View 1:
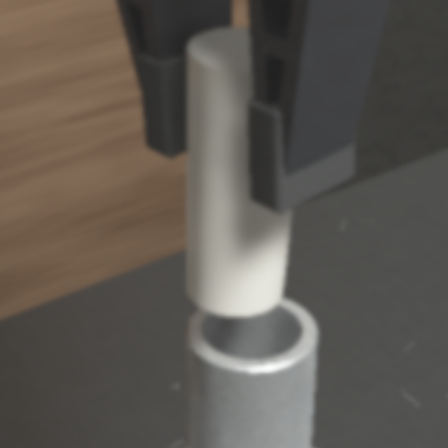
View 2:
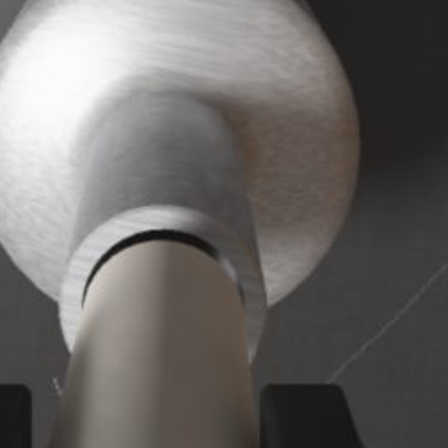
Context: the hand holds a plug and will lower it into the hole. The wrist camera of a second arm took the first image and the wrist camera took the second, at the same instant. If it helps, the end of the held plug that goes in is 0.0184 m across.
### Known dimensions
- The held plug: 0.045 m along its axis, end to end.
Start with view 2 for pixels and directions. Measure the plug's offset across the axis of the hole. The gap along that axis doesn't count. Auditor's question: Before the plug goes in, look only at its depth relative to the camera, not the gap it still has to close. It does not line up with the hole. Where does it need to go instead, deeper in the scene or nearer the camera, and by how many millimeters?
Deeper in the scene, 4 mm
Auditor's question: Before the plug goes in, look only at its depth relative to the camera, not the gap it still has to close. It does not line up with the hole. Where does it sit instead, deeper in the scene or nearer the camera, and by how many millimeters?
Nearer the camera, 4 mm
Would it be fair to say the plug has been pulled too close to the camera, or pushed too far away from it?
pulled
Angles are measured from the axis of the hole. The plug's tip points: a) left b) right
b
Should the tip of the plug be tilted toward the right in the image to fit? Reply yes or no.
no
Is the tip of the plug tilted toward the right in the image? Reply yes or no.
yes
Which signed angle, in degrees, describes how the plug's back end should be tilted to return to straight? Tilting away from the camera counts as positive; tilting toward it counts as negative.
-3°
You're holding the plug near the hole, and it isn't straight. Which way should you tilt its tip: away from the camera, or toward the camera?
away
